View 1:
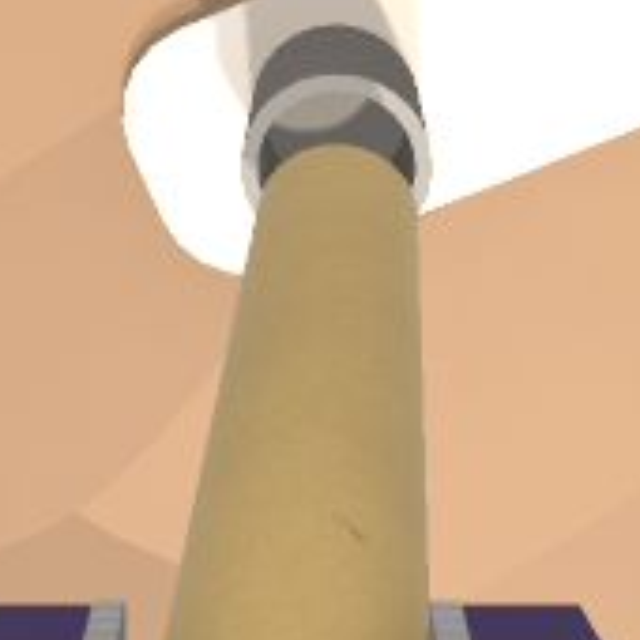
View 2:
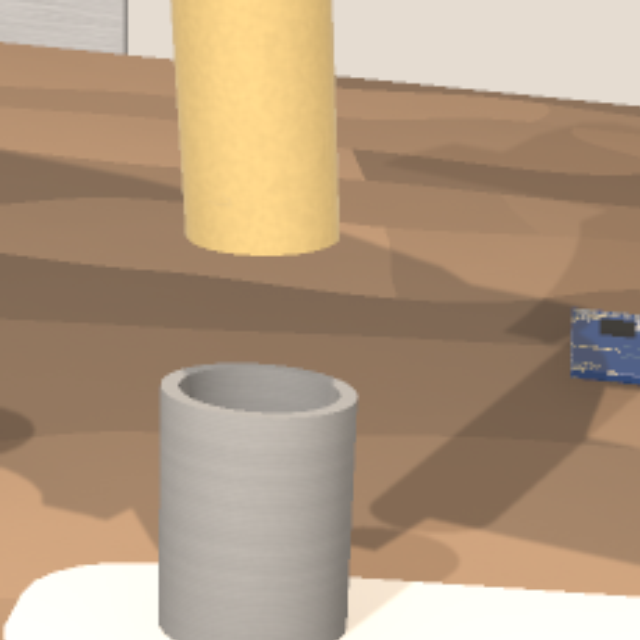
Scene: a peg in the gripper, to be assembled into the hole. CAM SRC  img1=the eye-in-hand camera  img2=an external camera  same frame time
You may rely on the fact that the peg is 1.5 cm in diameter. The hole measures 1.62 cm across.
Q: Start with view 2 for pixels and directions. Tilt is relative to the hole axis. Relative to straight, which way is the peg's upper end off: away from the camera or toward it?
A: Its upper end is off toward the camera.
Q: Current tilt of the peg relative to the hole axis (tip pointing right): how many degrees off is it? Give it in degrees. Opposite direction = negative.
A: 4.2
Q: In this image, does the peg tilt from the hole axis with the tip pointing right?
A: yes
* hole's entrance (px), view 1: [336, 168]
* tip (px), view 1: [337, 220]
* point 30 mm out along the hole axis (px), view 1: [337, 265]
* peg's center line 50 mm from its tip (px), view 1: [309, 518]
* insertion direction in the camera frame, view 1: [0.02, -0.24, 0.97]
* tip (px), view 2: [263, 234]
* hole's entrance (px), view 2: [260, 389]
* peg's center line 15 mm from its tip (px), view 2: [256, 84]
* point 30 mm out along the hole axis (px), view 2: [269, 96]
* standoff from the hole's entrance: 16 mm
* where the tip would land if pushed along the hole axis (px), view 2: [258, 390]
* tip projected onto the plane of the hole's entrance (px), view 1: [336, 171]
